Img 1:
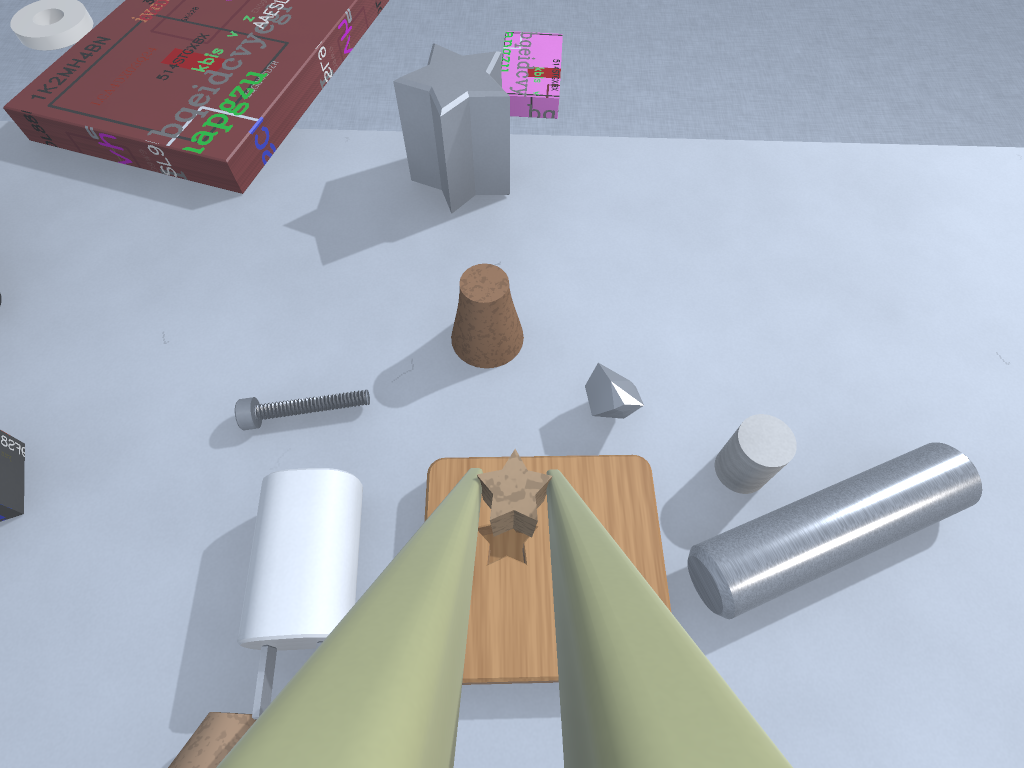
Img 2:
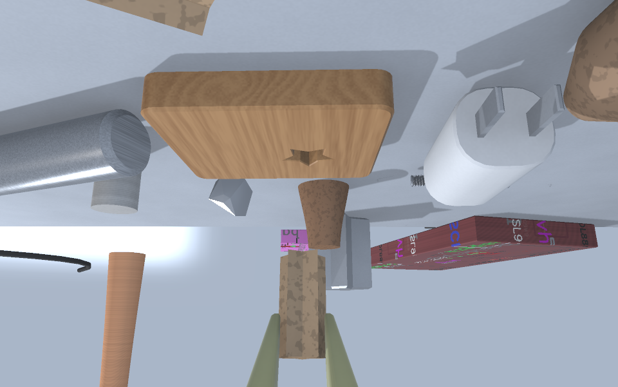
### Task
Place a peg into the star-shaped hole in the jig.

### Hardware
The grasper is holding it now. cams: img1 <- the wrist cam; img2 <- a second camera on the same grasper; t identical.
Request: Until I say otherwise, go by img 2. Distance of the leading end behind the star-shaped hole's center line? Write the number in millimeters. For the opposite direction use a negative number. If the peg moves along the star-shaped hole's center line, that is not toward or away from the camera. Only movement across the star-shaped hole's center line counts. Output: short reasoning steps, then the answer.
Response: Img 2: leading end at [302, 255], star-shaped hole at [308, 157]
Img 1: leading end at [513, 510], star-shaped hole at [506, 537]
Let g be the gap along the axis, d the offset away from img 2's camera, and s the offset to the right in img 2
s ≈ -1.8 mm
In img 2 it looks 28.1 mm out along the axis: 0.94 g + 0.34 d = 28.1
In img 1 it looks 5.6 mm out along the axis: 0.26 g + 0.97 d + 0.04 s = 5.6
Solving: g = 30.8 mm, d = -2.4 mm
Answer: -2.4

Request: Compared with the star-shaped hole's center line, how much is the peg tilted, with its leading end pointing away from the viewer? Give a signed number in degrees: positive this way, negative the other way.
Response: 9

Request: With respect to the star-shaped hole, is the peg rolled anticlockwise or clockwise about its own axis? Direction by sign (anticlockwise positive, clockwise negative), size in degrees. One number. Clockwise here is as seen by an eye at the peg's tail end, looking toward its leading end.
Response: -2
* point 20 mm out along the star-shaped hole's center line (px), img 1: [505, 514]
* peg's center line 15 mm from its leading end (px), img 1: [513, 499]
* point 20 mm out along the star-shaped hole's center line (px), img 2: [308, 220]
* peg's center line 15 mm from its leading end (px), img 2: [302, 308]
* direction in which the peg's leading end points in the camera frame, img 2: [0.00, -0.91, 0.41]
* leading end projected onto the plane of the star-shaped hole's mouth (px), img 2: [302, 154]
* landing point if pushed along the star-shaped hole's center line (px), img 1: [512, 546]
